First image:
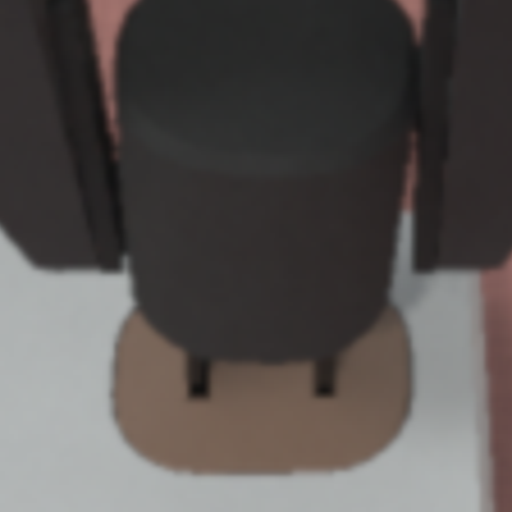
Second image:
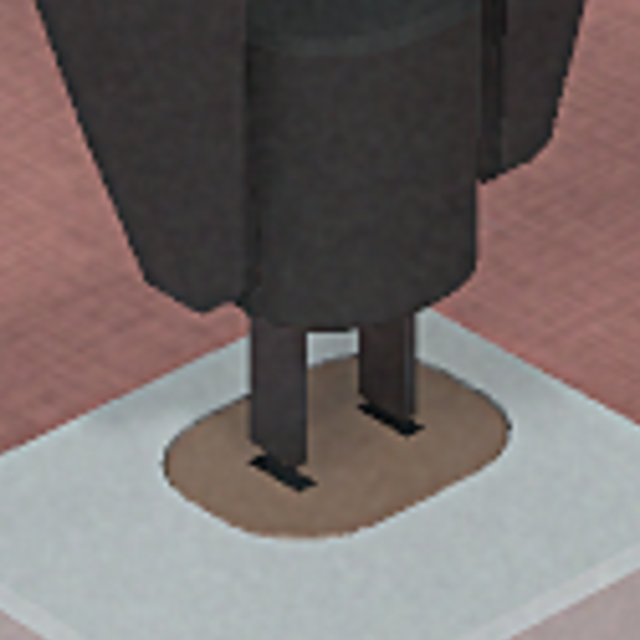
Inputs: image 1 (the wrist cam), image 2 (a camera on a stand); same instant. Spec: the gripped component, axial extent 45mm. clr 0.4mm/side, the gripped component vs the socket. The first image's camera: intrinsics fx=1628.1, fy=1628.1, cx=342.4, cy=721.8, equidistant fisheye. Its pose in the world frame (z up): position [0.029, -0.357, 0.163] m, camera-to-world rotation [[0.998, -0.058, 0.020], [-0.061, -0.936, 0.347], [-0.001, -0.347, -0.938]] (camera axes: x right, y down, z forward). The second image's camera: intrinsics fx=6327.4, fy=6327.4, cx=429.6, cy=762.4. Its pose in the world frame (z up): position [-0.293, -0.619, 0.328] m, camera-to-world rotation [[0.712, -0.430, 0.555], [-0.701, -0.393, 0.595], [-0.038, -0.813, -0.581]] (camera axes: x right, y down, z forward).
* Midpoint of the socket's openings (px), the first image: (262, 369)
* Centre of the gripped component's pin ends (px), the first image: (259, 360)
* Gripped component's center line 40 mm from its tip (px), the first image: (266, 89)
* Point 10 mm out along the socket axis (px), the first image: (257, 312)
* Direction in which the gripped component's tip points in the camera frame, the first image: [-0.06, 0.35, 0.94]
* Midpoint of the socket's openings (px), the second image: (336, 445)
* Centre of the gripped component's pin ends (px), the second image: (333, 432)
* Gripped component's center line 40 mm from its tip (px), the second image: (331, 26)
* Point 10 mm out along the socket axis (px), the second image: (331, 349)
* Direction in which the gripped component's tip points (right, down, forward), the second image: [-0.01, 0.84, 0.55]
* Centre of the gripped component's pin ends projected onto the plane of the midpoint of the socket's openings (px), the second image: (333, 445)
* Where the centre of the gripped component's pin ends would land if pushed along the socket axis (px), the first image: (259, 367)

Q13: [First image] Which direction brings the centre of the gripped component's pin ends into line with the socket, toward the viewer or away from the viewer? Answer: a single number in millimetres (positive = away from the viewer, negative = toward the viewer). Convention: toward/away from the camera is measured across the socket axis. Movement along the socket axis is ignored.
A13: 0

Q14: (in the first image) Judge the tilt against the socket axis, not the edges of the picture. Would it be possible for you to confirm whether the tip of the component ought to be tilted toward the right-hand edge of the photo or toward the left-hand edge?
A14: It ought to be tilted toward the right-hand edge.

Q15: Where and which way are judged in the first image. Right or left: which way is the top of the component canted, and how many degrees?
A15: Right, 3 degrees
